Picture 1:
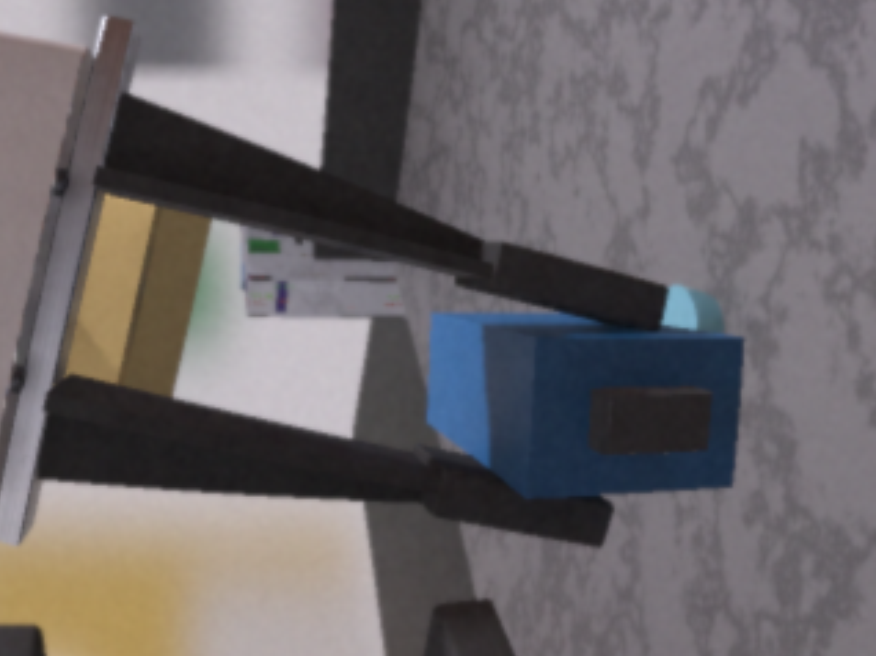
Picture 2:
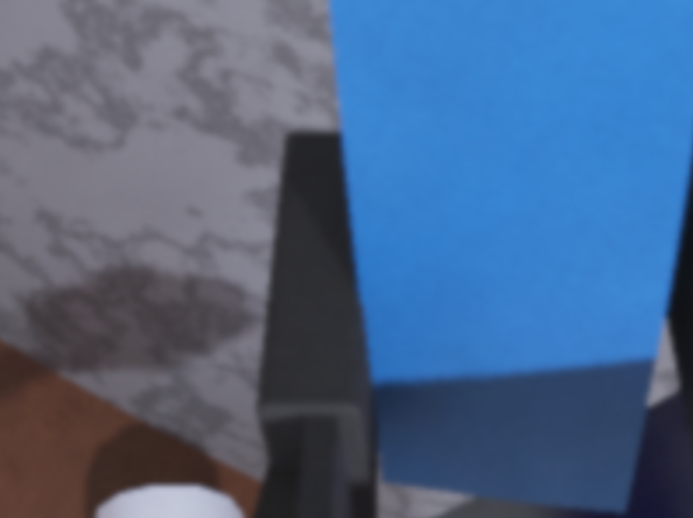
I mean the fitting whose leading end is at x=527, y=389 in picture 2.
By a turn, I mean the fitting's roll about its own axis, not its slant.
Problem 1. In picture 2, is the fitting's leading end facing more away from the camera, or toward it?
away
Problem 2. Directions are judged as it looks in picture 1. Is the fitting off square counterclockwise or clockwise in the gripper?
counterclockwise
